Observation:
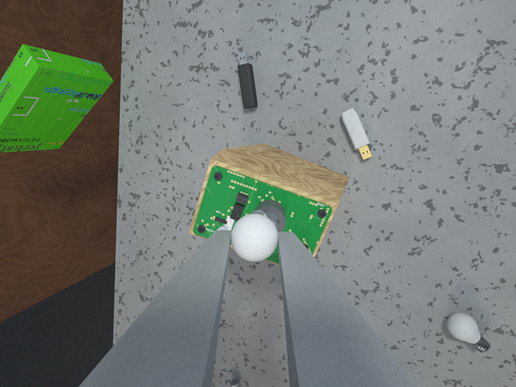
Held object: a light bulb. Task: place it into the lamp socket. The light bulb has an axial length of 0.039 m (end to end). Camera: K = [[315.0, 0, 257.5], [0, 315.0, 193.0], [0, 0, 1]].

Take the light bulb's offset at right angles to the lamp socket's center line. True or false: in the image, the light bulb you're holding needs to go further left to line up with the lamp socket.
False
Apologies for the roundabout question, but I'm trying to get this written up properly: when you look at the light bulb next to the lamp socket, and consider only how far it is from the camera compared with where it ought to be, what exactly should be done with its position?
Move it farther from the camera
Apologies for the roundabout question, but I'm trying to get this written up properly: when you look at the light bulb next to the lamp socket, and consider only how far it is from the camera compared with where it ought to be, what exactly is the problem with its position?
It's too close to the camera
